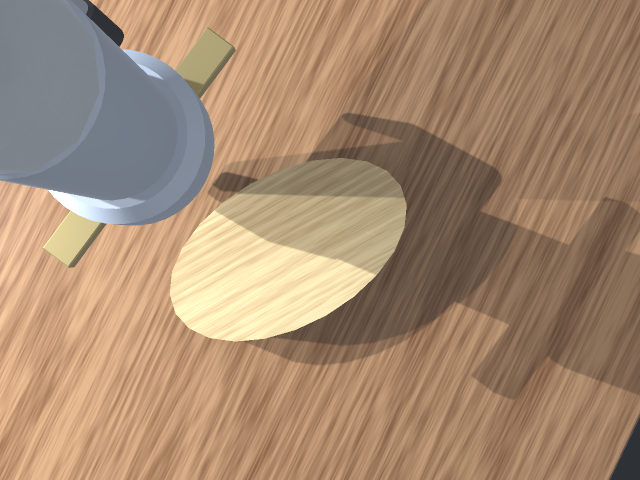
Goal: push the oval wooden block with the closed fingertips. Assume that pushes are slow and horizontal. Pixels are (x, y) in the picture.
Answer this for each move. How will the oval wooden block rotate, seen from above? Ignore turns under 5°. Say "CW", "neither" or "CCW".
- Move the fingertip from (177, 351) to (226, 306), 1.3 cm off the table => neither
